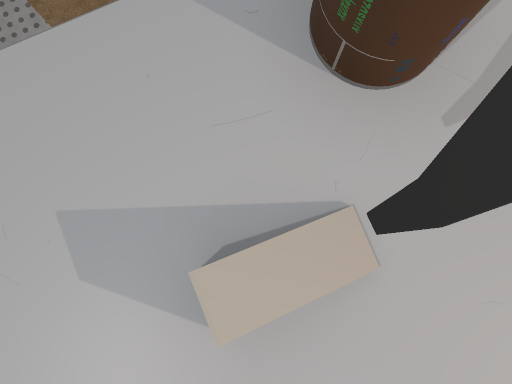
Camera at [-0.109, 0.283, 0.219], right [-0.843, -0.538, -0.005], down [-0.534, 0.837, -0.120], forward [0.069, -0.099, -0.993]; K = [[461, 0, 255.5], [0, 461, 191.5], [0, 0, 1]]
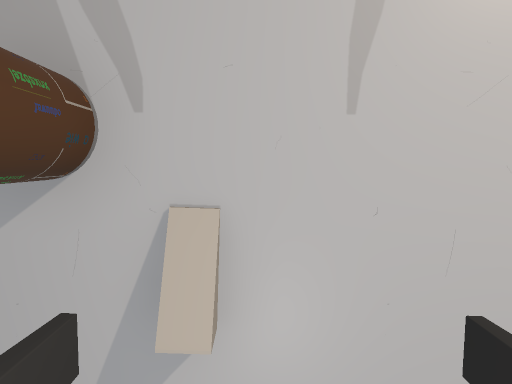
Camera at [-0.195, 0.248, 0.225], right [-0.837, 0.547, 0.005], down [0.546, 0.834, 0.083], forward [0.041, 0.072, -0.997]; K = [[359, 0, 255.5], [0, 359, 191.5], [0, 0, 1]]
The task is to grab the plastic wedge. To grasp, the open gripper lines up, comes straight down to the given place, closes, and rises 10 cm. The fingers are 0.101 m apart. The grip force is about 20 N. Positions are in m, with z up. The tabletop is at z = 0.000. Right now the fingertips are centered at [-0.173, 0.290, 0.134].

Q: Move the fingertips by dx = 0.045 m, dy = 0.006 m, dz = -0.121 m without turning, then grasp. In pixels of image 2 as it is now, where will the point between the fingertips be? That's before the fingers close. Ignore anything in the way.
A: [204, 290]

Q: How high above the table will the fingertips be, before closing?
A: 0.013 m

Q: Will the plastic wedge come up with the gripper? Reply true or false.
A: true
